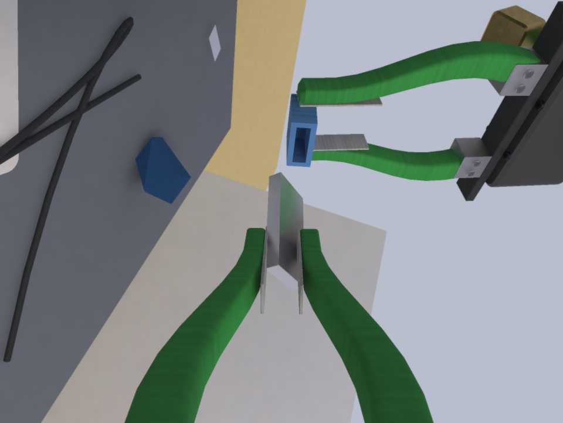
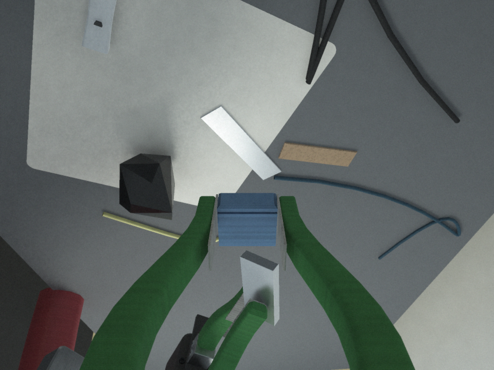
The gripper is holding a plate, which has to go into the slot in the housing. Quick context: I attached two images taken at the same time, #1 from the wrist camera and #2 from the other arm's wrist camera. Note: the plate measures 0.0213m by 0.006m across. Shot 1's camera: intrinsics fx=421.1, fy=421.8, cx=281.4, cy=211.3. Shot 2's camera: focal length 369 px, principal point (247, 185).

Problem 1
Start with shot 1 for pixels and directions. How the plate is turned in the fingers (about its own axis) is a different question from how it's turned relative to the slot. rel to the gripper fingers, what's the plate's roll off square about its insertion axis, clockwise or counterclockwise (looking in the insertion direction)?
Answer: counterclockwise

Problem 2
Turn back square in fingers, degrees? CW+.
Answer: +30.1°

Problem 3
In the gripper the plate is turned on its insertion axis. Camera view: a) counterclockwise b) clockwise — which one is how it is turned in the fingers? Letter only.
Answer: a

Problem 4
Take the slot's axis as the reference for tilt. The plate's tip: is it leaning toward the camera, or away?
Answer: toward

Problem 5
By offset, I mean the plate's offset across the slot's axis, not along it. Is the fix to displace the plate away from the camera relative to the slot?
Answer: No

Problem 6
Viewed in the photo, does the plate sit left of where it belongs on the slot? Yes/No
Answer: Yes

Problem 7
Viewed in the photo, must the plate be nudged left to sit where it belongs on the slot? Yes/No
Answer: No

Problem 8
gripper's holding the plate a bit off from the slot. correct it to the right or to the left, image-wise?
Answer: to the right

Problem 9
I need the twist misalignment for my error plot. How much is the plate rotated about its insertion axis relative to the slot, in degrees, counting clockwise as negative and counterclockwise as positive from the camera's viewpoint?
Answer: 34.0°

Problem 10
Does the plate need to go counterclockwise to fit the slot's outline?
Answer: No
